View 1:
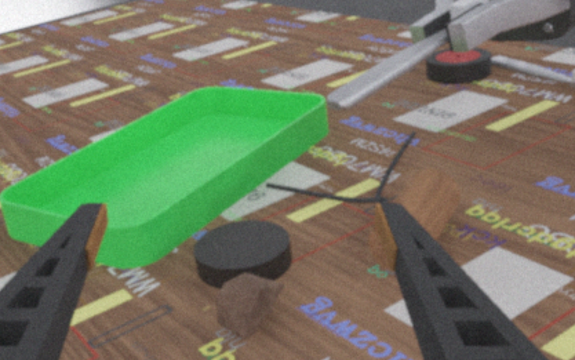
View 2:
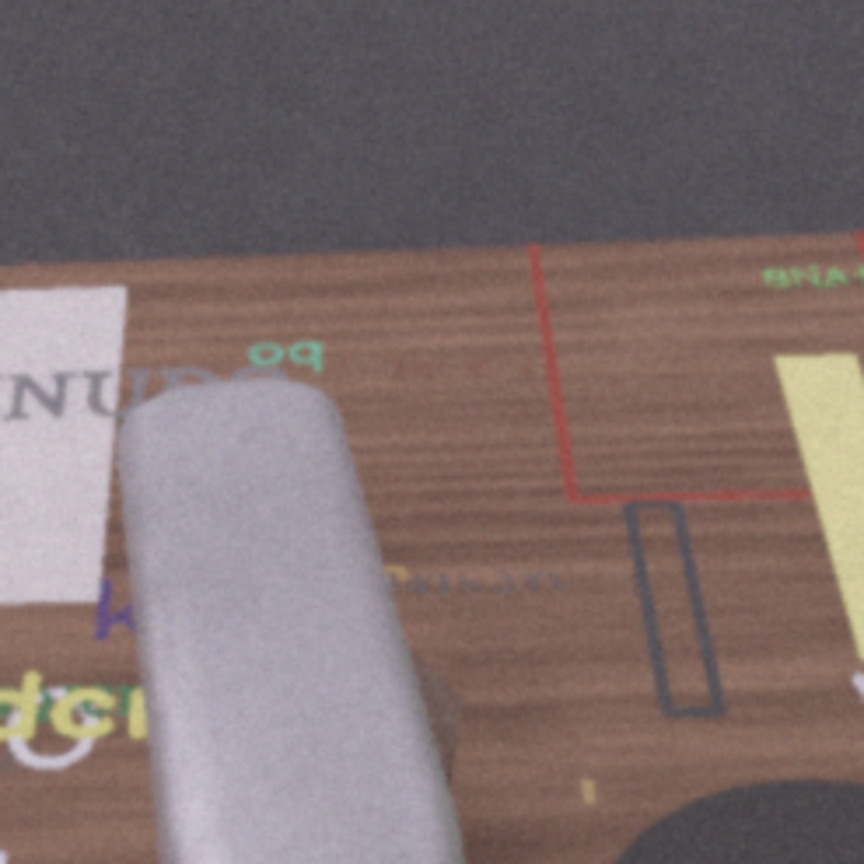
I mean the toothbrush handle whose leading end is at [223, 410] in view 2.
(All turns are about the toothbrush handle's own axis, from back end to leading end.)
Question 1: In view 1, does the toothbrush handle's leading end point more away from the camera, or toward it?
toward
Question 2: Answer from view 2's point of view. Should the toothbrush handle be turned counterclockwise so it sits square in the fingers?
no
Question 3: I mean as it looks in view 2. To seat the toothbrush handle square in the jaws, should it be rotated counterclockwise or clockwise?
clockwise
